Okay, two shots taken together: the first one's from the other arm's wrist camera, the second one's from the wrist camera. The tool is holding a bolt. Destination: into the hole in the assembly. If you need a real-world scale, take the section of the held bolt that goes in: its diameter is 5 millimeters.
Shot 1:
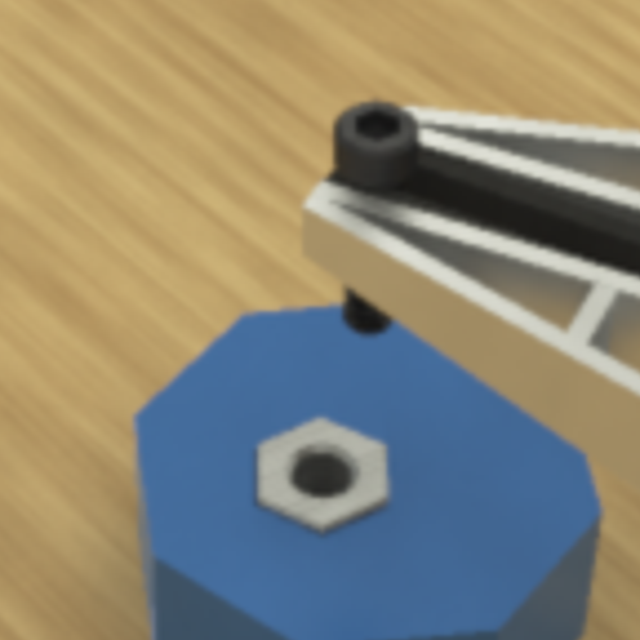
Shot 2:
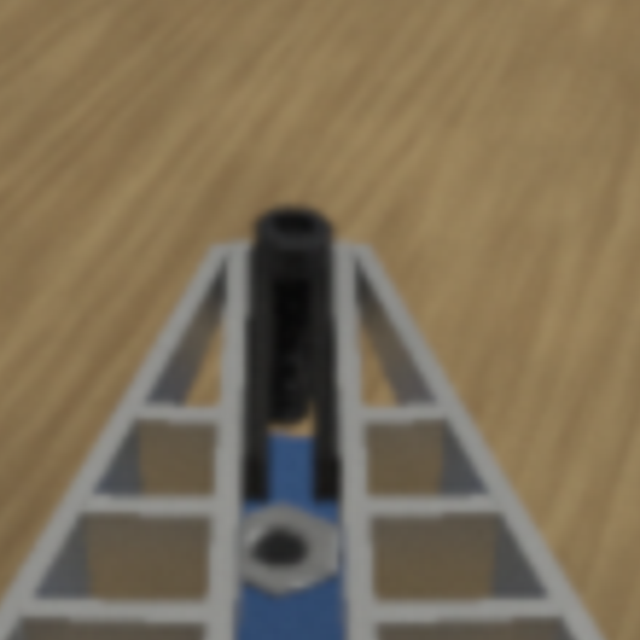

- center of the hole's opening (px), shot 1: (322, 470)
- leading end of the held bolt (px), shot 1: (368, 318)
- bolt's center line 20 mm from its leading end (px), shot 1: (375, 159)
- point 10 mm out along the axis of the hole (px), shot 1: (324, 404)
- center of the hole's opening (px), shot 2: (279, 545)
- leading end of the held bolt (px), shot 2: (285, 413)
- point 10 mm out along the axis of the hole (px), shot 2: (280, 482)
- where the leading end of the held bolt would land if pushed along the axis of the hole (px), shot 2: (281, 570)
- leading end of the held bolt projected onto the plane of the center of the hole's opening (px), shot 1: (360, 483)
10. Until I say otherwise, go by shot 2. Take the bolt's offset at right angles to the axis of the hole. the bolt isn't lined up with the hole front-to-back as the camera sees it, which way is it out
forward, toward the camera
